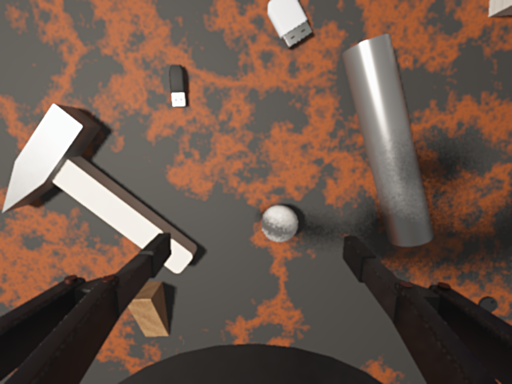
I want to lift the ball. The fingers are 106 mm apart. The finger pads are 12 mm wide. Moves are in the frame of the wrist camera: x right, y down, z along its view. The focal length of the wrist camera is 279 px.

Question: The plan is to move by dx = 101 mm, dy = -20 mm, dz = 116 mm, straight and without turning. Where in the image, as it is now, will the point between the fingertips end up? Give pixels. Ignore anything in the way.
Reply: (354, 204)

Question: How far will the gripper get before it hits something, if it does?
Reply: About 115 mm

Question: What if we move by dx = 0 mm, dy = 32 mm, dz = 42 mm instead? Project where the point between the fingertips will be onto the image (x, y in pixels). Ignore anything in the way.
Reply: (256, 276)

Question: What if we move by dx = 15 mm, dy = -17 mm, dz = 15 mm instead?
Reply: (278, 216)

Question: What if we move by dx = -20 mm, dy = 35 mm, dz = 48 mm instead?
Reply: (231, 277)

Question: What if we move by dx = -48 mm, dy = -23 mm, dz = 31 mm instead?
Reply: (191, 206)
